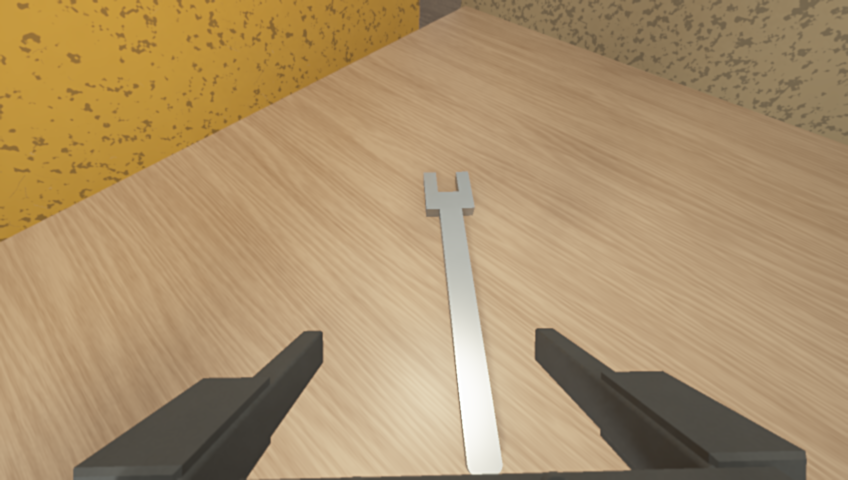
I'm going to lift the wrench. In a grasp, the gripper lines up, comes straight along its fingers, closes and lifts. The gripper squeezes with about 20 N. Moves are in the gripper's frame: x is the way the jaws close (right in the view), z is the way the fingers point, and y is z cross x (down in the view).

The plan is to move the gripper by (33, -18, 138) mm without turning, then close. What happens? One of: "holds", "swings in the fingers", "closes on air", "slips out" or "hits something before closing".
holds
